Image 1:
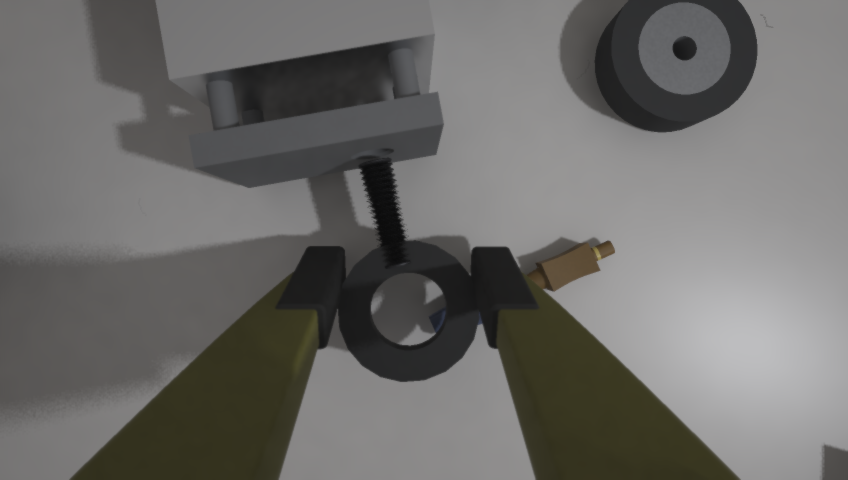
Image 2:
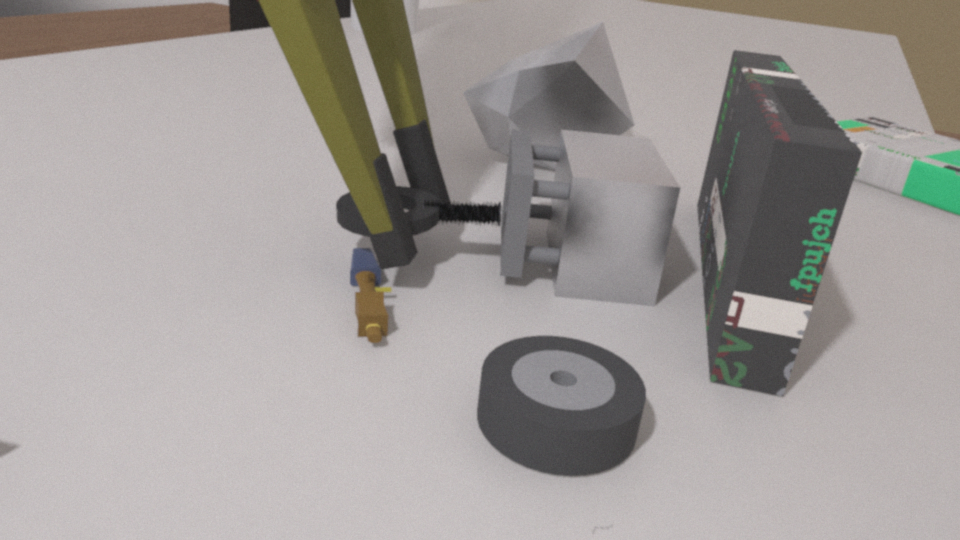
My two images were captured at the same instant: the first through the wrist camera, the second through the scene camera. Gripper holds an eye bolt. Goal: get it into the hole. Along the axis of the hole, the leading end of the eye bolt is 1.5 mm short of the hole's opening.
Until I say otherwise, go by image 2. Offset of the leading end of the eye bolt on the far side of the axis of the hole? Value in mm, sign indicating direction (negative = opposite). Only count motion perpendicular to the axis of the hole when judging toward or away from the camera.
0.5
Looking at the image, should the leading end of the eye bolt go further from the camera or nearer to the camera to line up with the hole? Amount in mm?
0.5 mm nearer
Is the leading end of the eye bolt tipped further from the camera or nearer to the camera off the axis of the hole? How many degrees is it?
1° further
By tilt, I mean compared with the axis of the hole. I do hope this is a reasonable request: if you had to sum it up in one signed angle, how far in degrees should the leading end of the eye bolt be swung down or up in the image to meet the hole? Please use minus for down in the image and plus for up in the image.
-4°
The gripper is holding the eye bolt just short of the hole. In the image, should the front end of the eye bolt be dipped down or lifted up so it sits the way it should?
down
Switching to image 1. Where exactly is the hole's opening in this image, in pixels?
(372, 154)
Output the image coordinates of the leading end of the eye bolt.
(374, 161)
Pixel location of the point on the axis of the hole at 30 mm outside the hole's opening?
(396, 287)
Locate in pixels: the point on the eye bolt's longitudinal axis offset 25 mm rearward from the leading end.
(399, 269)
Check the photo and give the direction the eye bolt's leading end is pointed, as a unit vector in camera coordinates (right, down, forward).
[-0.22, -0.97, -0.04]
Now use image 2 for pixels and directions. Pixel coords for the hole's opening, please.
(505, 210)
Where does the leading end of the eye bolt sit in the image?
(500, 214)
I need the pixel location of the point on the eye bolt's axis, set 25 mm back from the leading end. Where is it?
(419, 211)
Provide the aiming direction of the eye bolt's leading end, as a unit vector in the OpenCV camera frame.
[1.00, 0.03, 0.03]
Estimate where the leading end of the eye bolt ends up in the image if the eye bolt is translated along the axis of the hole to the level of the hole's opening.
(505, 214)
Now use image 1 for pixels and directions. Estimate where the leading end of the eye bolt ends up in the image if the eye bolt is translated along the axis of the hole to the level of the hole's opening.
(373, 155)
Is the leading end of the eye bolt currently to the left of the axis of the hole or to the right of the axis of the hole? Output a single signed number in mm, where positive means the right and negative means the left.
0.2
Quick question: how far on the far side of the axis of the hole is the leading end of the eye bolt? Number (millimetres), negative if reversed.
1.5
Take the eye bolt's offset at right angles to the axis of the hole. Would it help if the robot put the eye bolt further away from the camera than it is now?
No
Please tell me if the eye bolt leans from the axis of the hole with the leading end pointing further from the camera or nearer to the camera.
Nearer
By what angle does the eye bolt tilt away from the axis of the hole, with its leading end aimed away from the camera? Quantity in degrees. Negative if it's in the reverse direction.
-3
